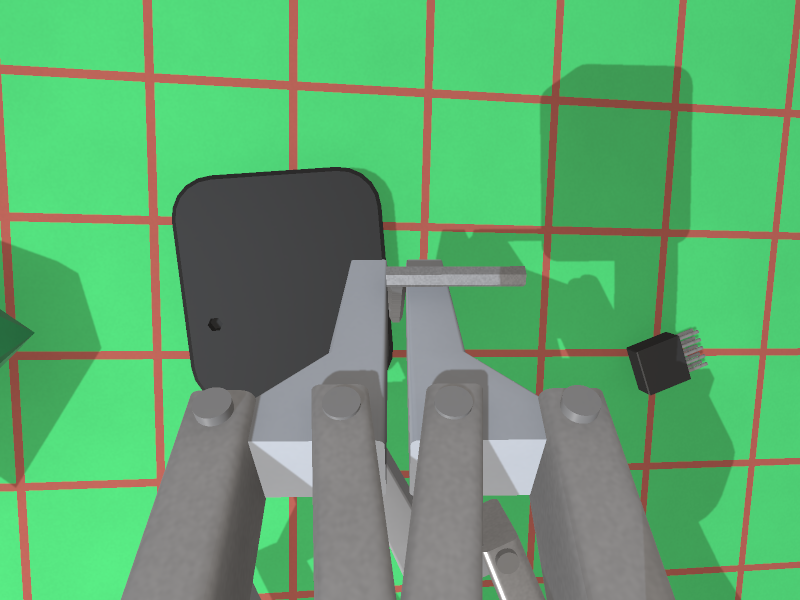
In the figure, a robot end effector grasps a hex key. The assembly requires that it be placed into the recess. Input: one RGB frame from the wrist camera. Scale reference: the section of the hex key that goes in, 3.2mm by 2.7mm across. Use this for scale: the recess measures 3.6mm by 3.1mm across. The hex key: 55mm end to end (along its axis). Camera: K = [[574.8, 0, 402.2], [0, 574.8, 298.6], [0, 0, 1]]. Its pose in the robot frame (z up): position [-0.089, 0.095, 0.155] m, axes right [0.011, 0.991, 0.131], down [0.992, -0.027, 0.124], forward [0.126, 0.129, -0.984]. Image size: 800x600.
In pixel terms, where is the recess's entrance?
(215, 324)

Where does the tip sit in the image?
(395, 316)

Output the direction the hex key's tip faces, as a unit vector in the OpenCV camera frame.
[-0.02, 0.14, 0.99]

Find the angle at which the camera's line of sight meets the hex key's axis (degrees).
6 deg

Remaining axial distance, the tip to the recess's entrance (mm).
Hard to tell from nearly end-on: probably 0 to 12 mm. A look from the side would settle it.

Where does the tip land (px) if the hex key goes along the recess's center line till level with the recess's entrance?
(392, 312)

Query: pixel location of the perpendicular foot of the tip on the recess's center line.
(208, 330)

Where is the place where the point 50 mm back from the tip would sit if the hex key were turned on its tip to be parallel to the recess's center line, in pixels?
(434, 366)

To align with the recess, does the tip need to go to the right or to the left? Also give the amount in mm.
left, 43.5 mm

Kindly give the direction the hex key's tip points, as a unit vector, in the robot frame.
[0.26, 0.11, -0.96]

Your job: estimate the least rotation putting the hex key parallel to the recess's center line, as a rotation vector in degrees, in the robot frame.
[-6, 15, 0]

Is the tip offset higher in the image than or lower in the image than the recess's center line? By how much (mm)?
higher, 2.2 mm

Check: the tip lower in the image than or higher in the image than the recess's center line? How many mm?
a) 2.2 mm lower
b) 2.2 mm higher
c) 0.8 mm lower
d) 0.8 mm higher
b

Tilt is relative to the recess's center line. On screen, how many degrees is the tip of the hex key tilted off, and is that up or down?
15°, down

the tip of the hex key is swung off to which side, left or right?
right

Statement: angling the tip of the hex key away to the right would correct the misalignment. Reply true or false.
false

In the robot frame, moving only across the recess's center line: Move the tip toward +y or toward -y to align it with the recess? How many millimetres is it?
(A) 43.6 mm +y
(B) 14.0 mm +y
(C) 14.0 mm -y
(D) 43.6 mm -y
D

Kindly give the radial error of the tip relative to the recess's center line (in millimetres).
43.6 mm
